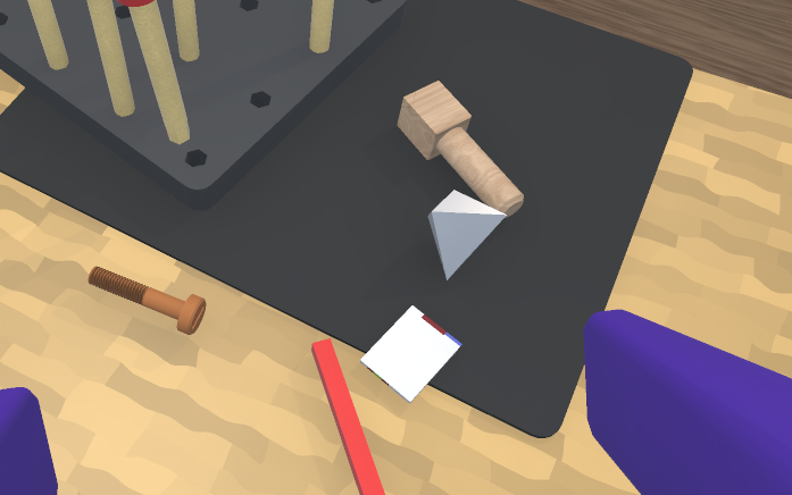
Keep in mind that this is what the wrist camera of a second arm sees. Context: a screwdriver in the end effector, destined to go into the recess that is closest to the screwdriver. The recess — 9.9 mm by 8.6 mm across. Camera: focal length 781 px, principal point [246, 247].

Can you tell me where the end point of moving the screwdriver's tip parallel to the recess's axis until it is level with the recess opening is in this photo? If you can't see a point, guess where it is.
[183, 160]
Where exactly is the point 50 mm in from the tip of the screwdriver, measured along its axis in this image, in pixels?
[156, 53]
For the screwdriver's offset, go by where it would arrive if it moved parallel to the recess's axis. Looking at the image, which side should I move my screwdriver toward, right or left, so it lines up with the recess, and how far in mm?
Right, 5.3 mm
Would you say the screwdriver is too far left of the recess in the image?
Yes
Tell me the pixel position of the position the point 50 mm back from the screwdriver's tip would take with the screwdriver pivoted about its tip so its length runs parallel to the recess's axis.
[166, 45]
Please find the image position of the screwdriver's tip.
[179, 135]
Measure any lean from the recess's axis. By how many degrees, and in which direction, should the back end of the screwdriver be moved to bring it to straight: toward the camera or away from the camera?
3.6°, away from the camera
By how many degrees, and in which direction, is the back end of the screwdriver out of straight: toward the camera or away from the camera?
3.6°, toward the camera
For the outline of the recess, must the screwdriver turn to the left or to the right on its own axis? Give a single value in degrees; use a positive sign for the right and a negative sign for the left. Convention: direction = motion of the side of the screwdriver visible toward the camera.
-12.1
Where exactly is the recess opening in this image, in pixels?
[196, 158]
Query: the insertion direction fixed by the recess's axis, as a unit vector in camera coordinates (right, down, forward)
[0.02, 0.50, 0.86]
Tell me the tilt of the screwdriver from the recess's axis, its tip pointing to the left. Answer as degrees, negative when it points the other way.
-4.4
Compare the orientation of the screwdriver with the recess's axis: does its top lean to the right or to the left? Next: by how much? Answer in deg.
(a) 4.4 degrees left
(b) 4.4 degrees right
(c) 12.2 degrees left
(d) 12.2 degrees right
a
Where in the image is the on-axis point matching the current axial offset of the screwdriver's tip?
[193, 133]
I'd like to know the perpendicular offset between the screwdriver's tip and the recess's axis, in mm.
5.3 mm
